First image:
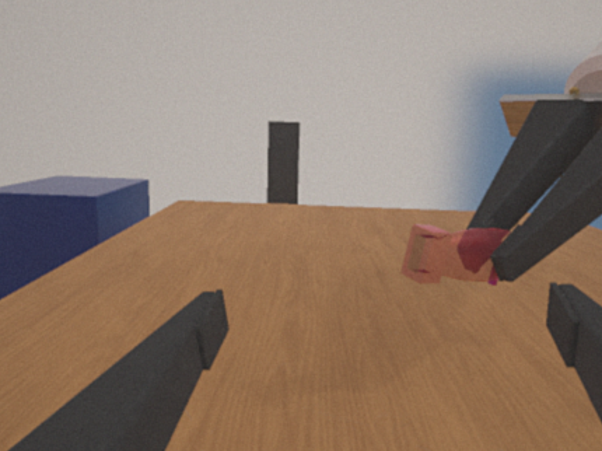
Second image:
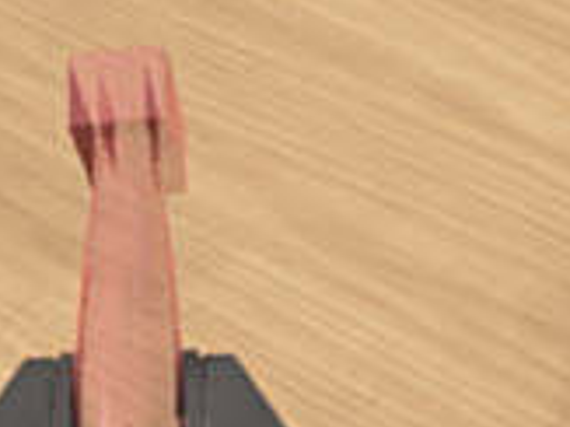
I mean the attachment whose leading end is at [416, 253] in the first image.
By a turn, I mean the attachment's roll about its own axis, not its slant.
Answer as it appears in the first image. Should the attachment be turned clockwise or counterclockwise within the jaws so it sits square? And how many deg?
Counterclockwise, 7 degrees
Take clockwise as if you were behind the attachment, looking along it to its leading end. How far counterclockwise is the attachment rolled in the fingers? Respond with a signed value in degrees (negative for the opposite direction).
+7
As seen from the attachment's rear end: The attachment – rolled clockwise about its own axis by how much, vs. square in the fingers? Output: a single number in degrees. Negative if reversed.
-7
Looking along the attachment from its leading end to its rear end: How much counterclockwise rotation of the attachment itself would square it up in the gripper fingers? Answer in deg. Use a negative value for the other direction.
+7
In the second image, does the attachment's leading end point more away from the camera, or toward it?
Away
